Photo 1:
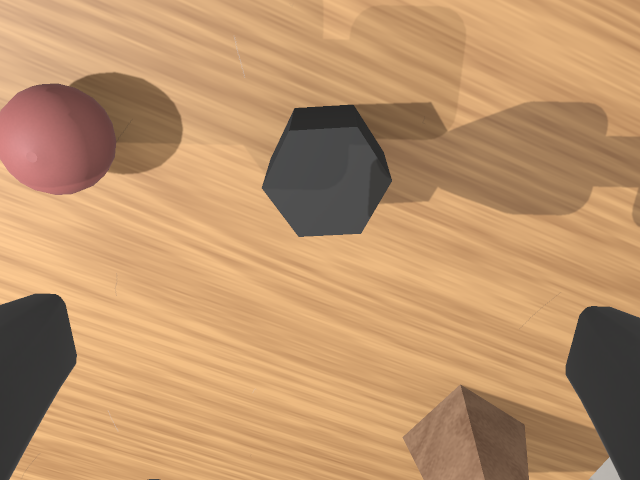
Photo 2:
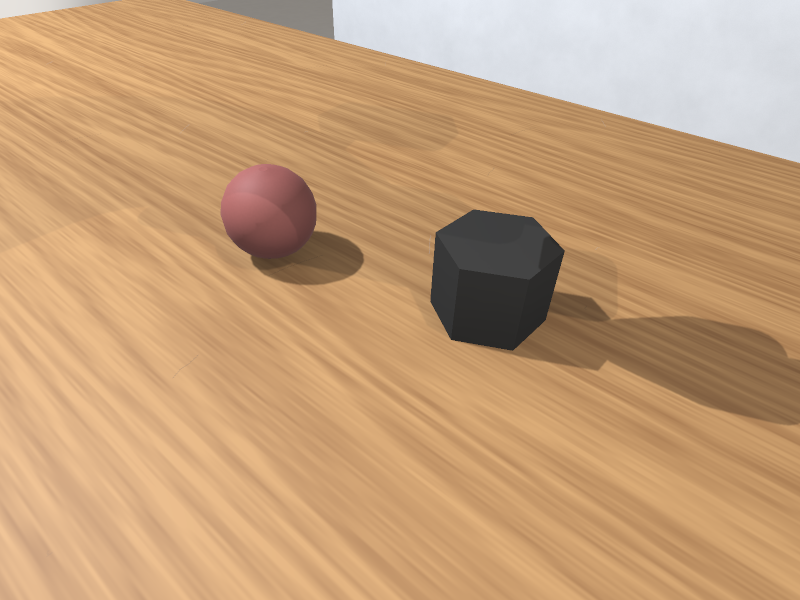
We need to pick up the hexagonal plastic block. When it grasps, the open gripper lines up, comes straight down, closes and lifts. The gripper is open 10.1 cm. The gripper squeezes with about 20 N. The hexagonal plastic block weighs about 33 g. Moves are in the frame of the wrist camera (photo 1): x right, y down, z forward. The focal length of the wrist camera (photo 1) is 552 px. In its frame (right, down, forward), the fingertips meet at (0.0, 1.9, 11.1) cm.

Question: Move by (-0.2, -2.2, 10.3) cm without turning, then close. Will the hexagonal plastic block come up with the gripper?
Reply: No.
